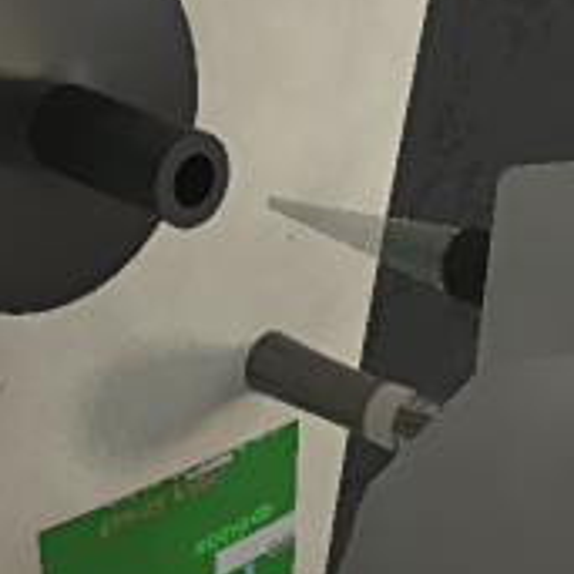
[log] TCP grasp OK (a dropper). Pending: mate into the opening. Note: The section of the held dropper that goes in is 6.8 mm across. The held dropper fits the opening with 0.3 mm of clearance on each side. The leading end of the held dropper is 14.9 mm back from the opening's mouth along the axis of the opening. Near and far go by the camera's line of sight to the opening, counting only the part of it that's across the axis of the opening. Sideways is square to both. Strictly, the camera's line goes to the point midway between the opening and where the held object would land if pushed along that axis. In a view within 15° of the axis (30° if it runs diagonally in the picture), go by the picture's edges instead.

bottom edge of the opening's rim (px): [184, 207]
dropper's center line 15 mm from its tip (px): [370, 234]
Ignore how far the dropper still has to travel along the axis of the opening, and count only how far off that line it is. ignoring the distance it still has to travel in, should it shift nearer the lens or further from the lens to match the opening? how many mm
further from the lens, 2.3 mm
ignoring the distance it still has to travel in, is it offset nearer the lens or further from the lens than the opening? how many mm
nearer the lens, 2.3 mm
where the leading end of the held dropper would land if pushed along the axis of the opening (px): [185, 169]
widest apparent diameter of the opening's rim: 57 px
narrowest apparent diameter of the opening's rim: 39 px
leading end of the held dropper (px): [270, 202]
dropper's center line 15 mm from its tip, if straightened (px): [371, 237]
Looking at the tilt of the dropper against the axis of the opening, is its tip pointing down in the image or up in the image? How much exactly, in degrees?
1 degree down
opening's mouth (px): [194, 180]
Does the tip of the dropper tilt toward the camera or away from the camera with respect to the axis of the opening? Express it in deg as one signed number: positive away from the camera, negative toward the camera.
+2
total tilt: 2 degrees
